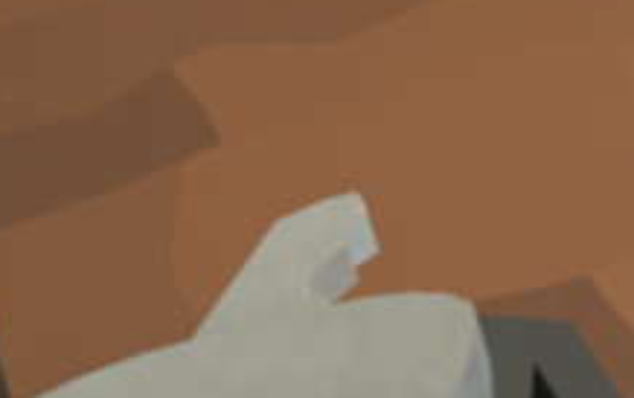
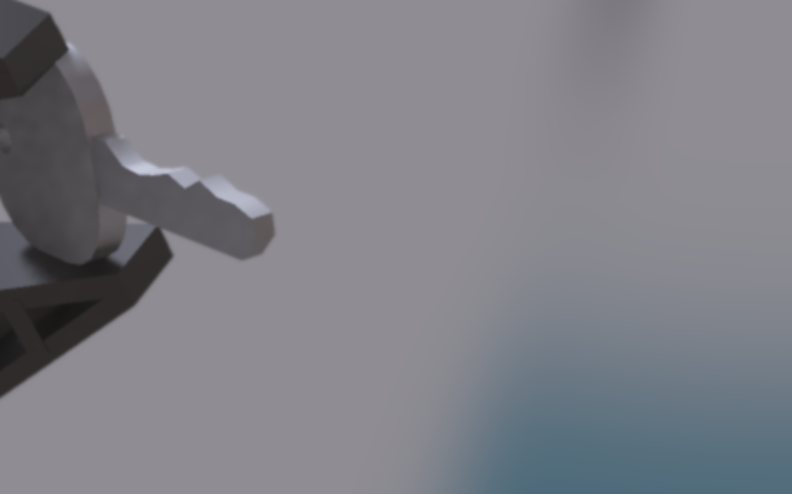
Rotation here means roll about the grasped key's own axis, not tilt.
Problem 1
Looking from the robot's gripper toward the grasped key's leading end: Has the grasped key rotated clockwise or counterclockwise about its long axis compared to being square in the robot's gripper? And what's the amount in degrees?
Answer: Counterclockwise, 18.0 degrees

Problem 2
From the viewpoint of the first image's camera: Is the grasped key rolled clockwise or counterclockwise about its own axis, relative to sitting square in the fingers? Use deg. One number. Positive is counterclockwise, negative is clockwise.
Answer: 18.0

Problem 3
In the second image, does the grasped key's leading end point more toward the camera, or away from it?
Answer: Toward
